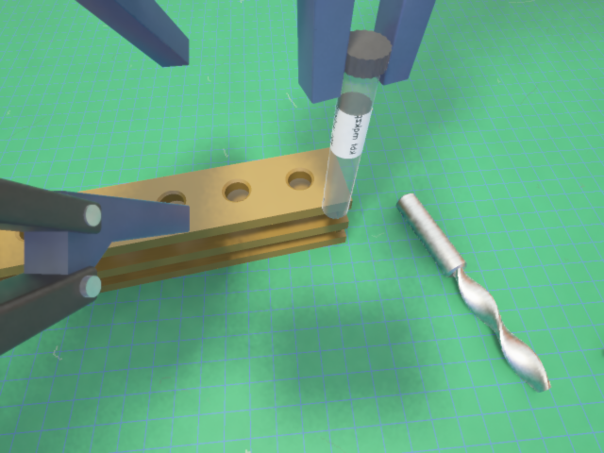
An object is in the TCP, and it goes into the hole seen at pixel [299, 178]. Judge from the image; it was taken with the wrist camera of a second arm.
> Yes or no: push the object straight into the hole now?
No. Tilt the object's top 3° to the left, pivoting on its tip. Move the object 16.4 mm to the left and 26.2 mm further from the camera. Then push it straight in.

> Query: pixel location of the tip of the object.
(334, 208)

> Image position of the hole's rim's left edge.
(287, 178)

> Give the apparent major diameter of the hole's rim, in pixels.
24 px

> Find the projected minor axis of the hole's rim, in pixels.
19 px

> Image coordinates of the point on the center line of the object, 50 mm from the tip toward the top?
(352, 115)

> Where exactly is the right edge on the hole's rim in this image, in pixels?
(311, 179)

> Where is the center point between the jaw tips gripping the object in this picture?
(354, 80)

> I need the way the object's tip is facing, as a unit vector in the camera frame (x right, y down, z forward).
[-0.04, 0.55, 0.84]

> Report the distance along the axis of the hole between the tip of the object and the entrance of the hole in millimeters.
12.8 mm

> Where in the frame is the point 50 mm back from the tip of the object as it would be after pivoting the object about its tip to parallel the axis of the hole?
(344, 118)

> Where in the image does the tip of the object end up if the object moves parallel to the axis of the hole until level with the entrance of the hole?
(333, 224)
